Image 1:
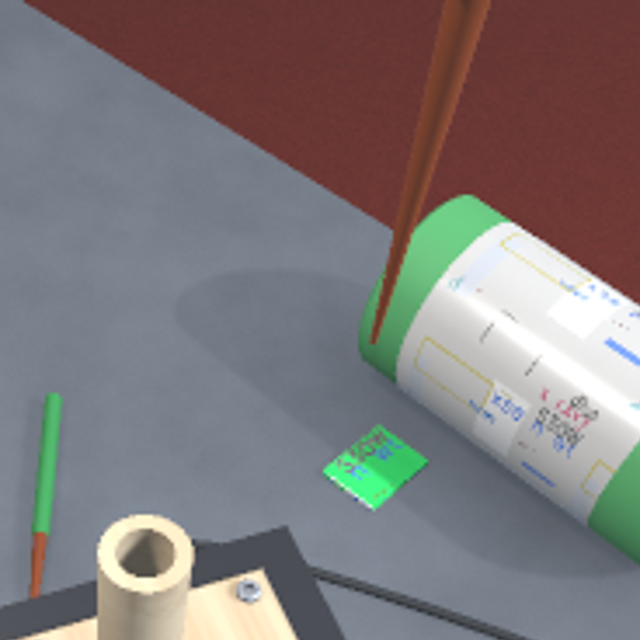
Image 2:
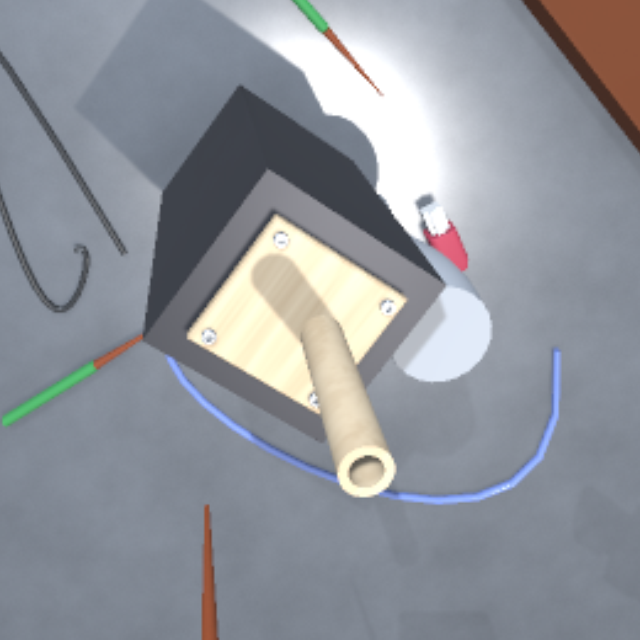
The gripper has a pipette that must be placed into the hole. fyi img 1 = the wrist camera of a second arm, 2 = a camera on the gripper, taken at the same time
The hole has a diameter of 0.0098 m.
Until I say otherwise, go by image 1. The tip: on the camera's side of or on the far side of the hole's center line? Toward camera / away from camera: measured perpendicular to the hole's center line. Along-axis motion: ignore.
far side
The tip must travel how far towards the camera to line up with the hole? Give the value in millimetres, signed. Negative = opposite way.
+32.8
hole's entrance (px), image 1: (145, 553)
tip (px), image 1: (372, 342)
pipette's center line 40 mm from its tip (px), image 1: (443, 86)
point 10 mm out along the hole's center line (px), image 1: (148, 511)
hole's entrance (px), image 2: (366, 471)
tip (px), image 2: (207, 506)
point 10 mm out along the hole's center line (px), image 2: (378, 508)
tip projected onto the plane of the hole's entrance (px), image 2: (205, 437)
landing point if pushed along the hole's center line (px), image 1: (349, 427)
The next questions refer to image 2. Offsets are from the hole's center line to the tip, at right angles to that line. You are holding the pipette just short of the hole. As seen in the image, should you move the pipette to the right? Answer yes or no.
Yes
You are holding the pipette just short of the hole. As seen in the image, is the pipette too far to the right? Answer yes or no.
No
